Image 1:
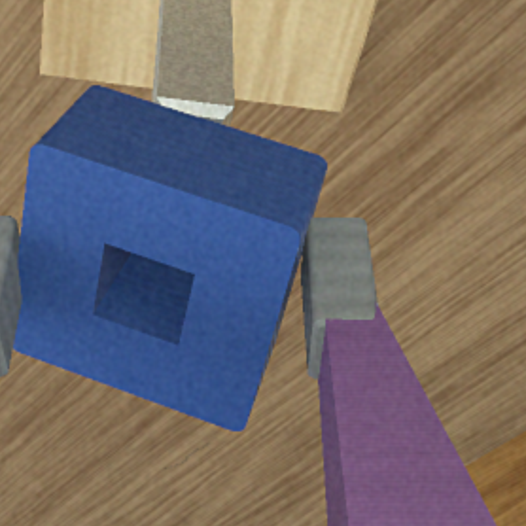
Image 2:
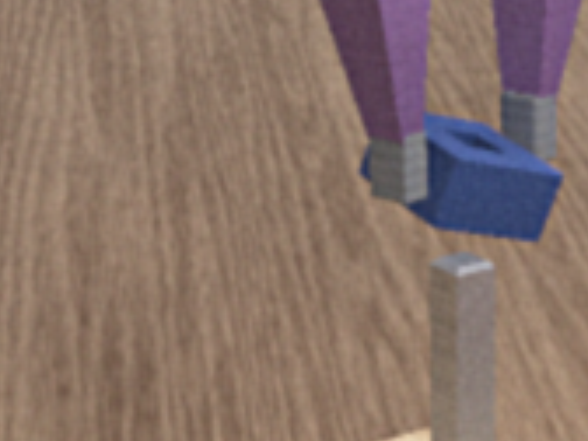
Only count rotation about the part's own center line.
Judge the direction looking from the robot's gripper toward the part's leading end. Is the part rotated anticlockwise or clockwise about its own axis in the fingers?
Clockwise
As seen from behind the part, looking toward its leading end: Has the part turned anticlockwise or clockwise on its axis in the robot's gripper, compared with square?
Clockwise
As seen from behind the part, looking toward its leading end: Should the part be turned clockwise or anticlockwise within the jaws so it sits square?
Anticlockwise
